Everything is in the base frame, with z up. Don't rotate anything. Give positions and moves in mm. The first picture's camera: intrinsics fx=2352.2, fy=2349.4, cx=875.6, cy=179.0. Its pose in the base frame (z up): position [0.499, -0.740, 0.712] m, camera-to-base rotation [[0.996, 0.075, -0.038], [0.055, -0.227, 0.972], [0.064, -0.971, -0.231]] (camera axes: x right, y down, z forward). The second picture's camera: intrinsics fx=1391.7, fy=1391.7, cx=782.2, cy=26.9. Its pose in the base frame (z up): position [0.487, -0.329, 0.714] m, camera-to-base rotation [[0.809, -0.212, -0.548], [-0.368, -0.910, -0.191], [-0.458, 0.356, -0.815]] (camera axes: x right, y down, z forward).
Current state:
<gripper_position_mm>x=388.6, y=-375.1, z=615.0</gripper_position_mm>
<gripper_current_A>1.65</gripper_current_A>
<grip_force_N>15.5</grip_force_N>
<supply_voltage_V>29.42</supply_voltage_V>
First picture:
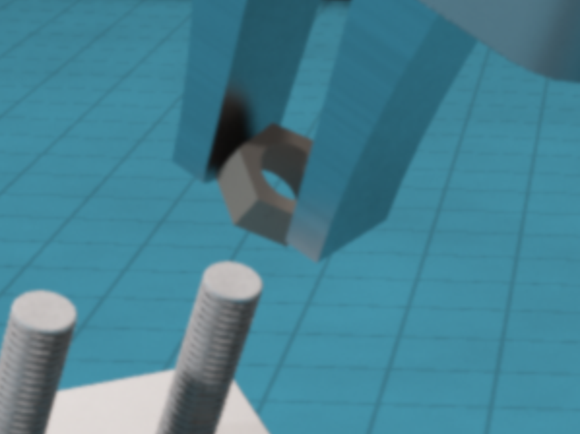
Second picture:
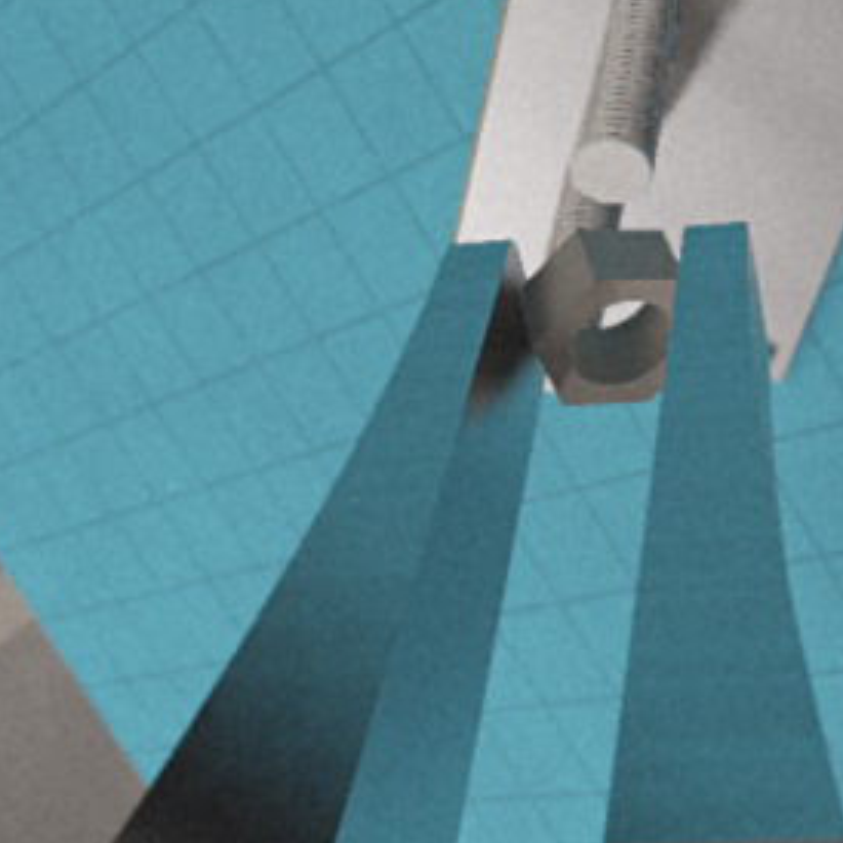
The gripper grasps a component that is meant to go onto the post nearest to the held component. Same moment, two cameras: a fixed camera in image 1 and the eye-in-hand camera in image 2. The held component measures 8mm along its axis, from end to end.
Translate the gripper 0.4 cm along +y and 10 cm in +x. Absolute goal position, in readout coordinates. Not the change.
x=488.6, y=-371.1, z=615.0
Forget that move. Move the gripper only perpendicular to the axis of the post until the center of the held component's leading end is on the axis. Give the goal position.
x=387.6, y=-374.3, z=615.7
